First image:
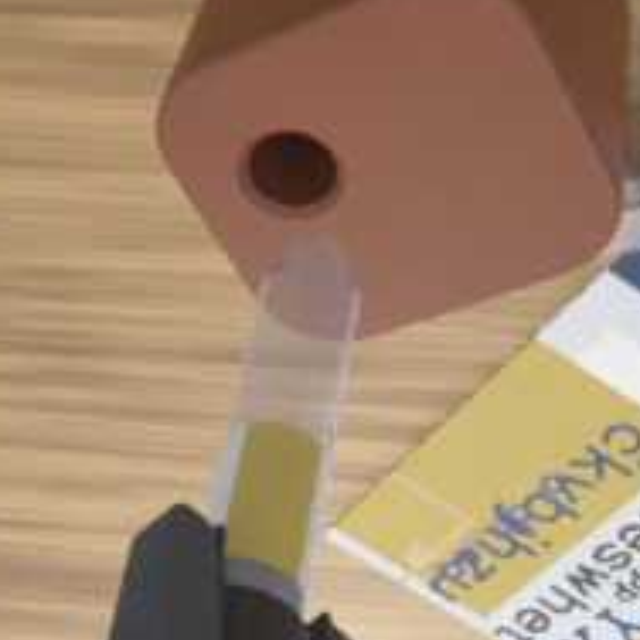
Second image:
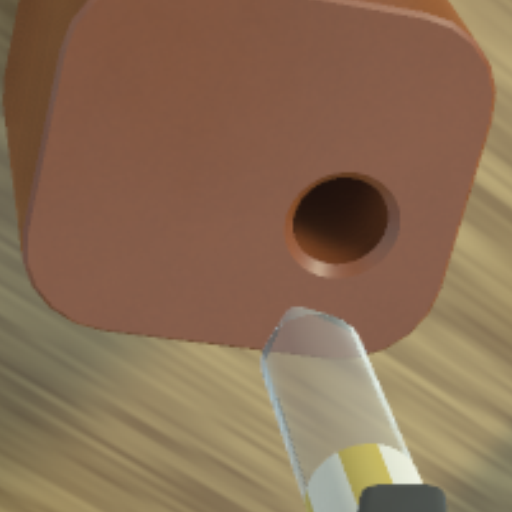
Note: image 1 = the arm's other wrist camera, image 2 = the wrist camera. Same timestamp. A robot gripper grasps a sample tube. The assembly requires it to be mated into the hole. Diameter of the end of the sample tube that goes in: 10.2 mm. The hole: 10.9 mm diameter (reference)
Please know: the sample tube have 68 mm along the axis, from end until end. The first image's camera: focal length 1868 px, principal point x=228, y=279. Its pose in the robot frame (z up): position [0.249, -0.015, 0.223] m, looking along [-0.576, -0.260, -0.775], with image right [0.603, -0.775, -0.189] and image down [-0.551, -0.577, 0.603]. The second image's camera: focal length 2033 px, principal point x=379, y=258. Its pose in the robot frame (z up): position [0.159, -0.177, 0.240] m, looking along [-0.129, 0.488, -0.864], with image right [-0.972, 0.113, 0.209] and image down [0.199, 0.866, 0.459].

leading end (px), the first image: x=321, y=242
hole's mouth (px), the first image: x=290, y=174
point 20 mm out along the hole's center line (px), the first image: x=260, y=276
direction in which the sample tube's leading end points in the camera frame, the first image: [0.17, -0.62, 0.77]
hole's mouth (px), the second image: x=342, y=225
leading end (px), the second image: x=296, y=317
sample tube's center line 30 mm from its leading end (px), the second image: x=354, y=472
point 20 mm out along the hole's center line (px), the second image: x=380, y=312
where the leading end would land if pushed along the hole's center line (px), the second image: x=264, y=228
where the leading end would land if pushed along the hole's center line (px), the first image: x=347, y=139
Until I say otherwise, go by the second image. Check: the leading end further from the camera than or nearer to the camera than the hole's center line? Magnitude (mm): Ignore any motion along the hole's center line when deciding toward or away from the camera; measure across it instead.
nearer, 3.3 mm
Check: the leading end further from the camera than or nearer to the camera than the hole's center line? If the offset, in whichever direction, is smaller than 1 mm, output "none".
nearer
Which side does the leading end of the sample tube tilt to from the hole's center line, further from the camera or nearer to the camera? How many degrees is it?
further, 2°
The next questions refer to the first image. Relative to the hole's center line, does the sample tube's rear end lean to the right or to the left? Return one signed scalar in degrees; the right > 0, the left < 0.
1
